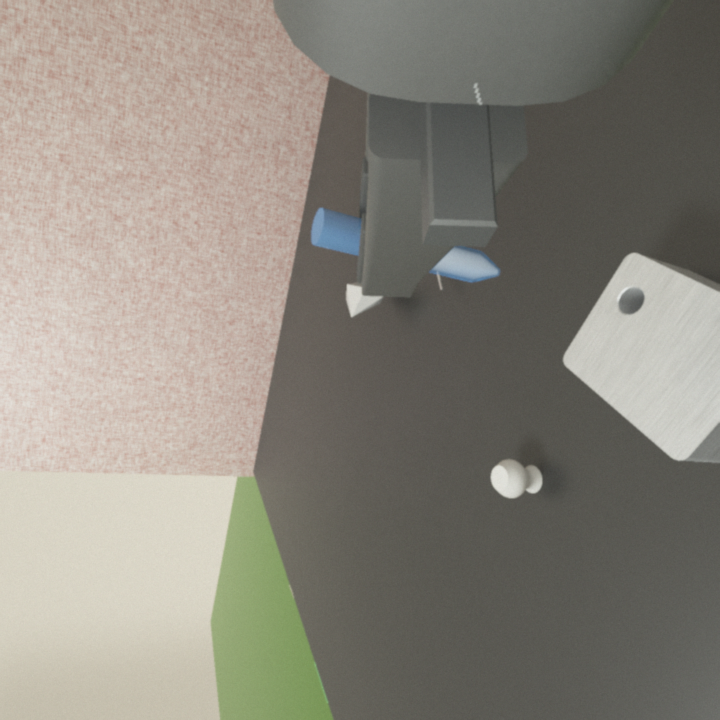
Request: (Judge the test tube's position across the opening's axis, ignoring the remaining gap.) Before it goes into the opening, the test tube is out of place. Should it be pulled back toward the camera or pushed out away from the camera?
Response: Pushed out

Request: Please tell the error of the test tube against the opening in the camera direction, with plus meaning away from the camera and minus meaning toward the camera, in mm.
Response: -1.9 mm

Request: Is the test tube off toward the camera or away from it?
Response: toward

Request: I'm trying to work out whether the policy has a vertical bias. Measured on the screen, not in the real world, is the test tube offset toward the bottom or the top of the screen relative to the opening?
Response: Bottom

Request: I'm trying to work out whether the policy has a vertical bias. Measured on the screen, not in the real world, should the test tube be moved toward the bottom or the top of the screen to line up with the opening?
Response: Top

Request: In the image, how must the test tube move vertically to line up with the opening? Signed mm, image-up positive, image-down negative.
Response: +2.2 mm
